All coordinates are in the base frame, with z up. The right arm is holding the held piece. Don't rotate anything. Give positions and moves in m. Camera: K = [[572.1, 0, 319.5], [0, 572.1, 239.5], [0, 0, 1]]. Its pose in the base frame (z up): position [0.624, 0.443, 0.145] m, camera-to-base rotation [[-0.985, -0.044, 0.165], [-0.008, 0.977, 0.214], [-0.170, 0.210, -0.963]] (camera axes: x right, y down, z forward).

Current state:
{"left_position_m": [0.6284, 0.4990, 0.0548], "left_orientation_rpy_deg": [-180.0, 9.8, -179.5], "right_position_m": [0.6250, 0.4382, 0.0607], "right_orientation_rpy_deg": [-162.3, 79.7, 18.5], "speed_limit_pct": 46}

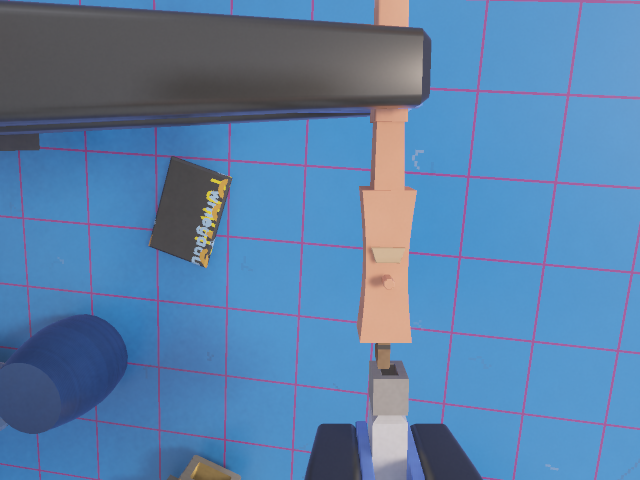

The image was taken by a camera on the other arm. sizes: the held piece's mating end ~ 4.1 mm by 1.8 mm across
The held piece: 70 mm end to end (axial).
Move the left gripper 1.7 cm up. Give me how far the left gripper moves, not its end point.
[0.0000, 0.0000, 0.0170]
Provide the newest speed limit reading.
46%
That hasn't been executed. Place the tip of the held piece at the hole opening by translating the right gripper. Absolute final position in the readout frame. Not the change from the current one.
[0.6241, 0.4399, 0.0586]
